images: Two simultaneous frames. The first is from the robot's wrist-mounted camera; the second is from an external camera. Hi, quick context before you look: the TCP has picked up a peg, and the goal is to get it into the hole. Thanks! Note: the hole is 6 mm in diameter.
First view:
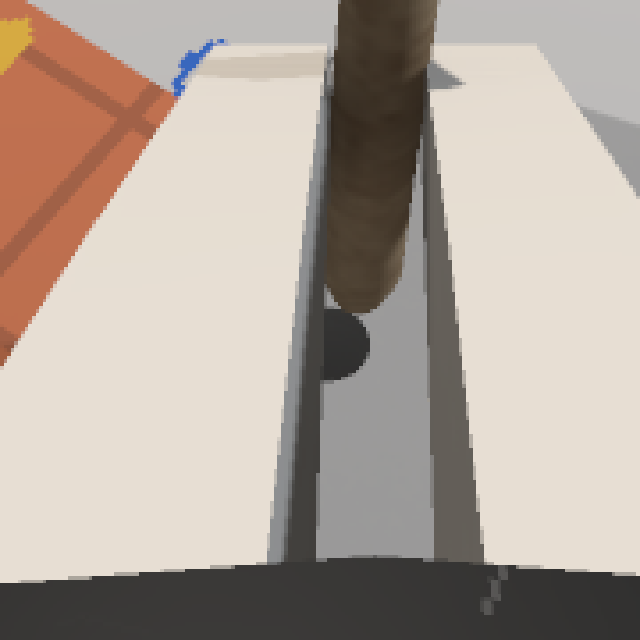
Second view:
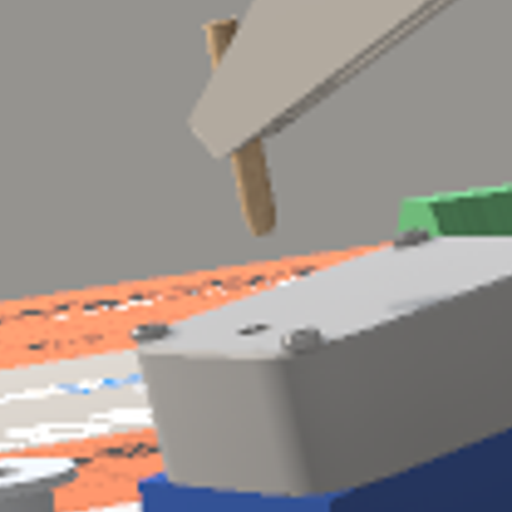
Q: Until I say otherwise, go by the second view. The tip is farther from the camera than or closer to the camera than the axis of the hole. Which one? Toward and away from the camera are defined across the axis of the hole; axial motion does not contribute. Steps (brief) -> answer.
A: The second view: tip at (263, 233), hole at (254, 330)
The first view: tip at (358, 291), hole at (327, 344)
Let g be the gap along the axis, d the offset away from the second view's camera, and s the offset to the right in the second view
s ≈ 5.0 mm
In the second view it looks 14.6 mm out along the axis: 0.98 g + 0.18 d = 14.6
In the first view it looks 2.0 mm across the axis (right is positive): 0.85 d + 0.52 s = 2.0
Solving: g = 15.0 mm, d = -0.7 mm
Final answer: closer
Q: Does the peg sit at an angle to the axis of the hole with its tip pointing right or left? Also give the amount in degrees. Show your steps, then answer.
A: Tip at (263, 233)
30 mm back along its center line: (226, 48)
If it were straight, that would be at (220, 50)
The difference has a component of 5.9 px right
At about 6.32 px/mm, that's 5.9 / 6.32 = 0.9 mm
Its rear end leans asin(0.9 / 30) = 2° that way, so its tip points left
Final answer: 2 degrees left
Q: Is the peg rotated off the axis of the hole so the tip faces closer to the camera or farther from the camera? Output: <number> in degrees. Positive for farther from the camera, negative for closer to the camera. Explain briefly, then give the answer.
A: If it were straight, the peg would be seen about 81° from end-on
It's seen about 84° from end-on
Its rear end leans 84 - 81 = 3° farther from the camera, so its tip points closer to the camera
Final answer: -3
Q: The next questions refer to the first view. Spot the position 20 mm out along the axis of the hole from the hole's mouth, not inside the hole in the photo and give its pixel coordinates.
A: (322, 188)
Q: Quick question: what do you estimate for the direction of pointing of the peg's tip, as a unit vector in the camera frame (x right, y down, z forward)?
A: [-0.06, 0.56, 0.83]
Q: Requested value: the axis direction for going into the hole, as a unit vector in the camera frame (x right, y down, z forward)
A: [0.00, 0.56, 0.83]
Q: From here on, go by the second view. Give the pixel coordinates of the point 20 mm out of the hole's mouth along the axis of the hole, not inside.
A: (225, 210)
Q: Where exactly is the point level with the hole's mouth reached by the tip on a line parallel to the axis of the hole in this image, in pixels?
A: (284, 323)
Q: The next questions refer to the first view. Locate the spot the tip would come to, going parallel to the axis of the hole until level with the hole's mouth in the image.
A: (359, 402)
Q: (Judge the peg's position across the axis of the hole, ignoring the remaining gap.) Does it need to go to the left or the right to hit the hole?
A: left
